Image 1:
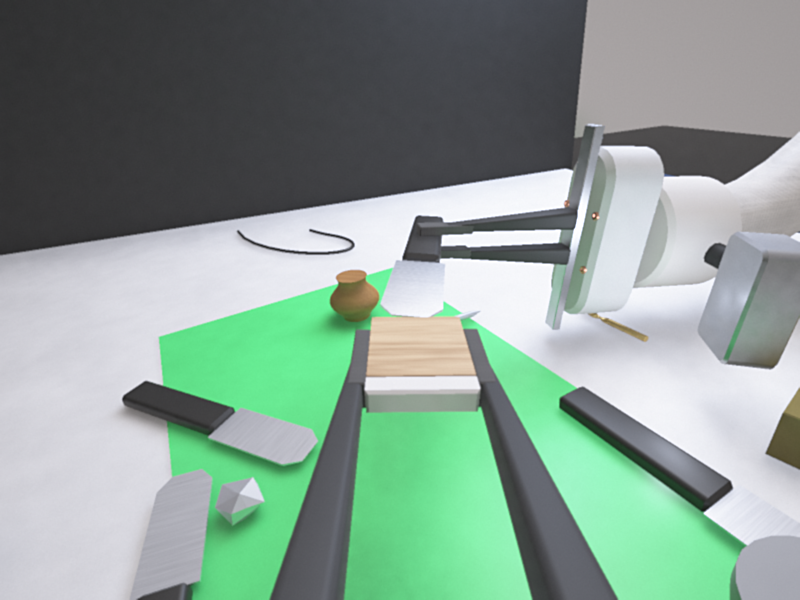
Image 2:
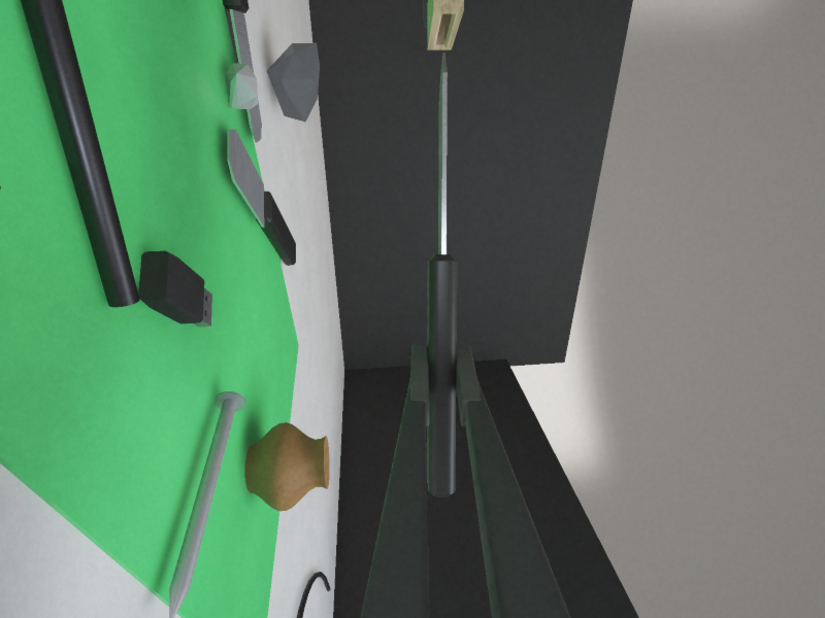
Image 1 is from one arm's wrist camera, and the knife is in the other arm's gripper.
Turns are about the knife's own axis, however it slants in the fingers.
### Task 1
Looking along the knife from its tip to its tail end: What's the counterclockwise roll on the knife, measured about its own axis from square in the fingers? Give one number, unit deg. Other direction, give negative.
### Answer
0
